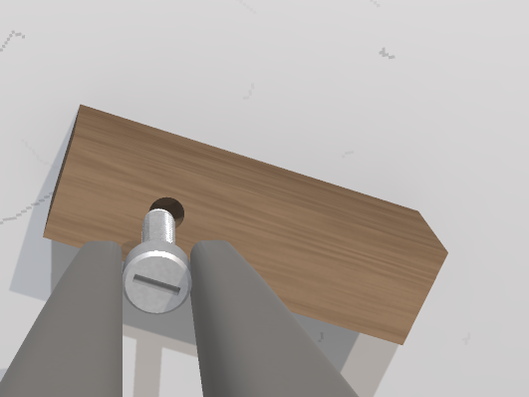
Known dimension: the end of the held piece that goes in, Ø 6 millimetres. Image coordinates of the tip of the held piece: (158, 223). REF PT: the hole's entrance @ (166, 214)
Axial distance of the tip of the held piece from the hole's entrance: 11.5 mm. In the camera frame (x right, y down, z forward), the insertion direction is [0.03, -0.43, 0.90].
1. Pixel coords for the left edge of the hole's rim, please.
(148, 215)
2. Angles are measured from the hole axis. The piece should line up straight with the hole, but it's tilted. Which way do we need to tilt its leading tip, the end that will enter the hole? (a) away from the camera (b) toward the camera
a
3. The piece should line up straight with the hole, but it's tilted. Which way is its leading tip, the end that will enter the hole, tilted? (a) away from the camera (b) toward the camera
b
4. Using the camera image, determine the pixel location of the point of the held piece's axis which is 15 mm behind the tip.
(157, 256)
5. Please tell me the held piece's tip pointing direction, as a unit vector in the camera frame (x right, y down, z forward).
[0.06, -0.46, 0.89]
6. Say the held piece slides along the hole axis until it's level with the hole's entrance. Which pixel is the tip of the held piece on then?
(157, 202)
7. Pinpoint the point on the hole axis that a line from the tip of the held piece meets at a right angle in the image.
(168, 235)
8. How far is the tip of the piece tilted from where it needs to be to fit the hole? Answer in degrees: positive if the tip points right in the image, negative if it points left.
+2°
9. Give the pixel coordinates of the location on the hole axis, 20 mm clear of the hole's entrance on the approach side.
(169, 252)
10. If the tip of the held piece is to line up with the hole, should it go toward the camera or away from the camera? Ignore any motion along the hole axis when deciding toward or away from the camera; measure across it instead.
Away
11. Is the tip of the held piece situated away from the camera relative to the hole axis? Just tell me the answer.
No
